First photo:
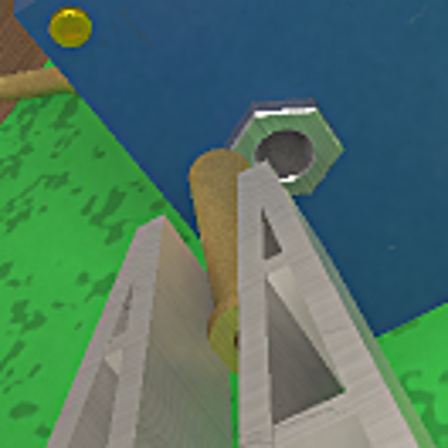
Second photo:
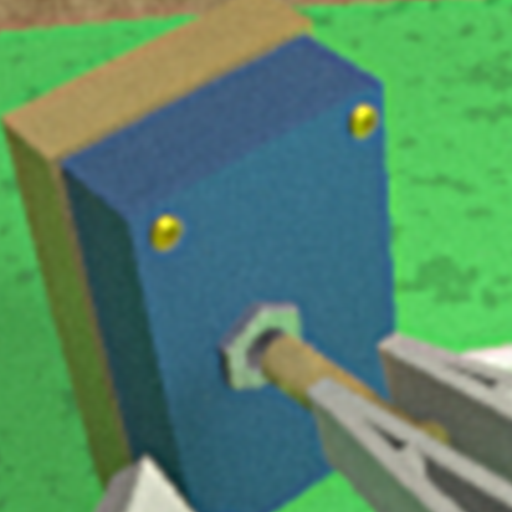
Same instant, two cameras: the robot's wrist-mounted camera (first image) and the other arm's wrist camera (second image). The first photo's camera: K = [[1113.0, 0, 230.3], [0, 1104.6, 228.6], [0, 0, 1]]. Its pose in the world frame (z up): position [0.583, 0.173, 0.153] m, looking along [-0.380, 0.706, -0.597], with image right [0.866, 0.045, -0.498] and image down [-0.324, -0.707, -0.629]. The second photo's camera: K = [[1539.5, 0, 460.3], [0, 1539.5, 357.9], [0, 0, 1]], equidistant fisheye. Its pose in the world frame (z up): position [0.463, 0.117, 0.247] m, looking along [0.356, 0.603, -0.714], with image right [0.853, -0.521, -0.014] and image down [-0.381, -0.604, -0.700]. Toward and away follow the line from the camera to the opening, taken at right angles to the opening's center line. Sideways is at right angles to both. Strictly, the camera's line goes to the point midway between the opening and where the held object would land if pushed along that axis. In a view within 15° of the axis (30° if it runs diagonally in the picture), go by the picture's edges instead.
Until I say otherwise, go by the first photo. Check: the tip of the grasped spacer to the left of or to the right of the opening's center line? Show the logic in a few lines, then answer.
Tip at (219, 175), opening at (284, 156)
Gap along the axis ≈ 13.8 mm
Pushed straight in, it lands at (208, 119)
Its miss has a component of 65.0 px left
Scale that way ≈ 6.78 px/mm
Offset = 65.0 / 6.78 = 9.6 mm
Answer: Left
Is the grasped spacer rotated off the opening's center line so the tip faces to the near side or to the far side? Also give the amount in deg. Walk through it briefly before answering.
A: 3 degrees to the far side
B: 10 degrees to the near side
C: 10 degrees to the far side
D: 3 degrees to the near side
Tip at (219, 175)
10 mm back along its center line: (230, 217)
If it were straight, that would be at (229, 221)
The difference has a component of 3.7 px to the near side
At about 6.01 px/mm, that's 3.7 / 6.01 = 0.6 mm
Its back end leans asin(0.6 / 10) = 3° that way, so its tip points to the far side
Answer: A
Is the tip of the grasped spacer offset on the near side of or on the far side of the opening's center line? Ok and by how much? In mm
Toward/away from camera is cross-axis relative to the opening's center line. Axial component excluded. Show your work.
The first photo: tip at (219, 175), opening at (284, 156)
The second photo: tip at (280, 358), opening at (266, 349)
Let g be the gap along the axis, d the offset away from the first photo's camera, and s the offset to the right in the first photo
s ≈ -9.6 mm
In the first photo it looks 0.1 mm out along the axis: 0.6 g + 0.8 d + 0.04 s = 0.1
In the second photo it looks -0.4 mm across the axis (down is positive): 0.72 d - 0.69 s = -0.4
Solving: g = 13.8 mm, d = -9.8 mm
Answer: 9.8 mm to the near side
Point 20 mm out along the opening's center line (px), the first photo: (309, 239)
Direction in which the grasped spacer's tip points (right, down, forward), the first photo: [-0.14, -0.57, 0.81]
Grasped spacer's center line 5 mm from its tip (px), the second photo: (300, 372)
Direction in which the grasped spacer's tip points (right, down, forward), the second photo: [-0.71, -0.46, 0.54]
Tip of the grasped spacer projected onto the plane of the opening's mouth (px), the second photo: (230, 316)
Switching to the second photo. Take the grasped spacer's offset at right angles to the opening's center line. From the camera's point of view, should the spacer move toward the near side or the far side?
Toward the far side.
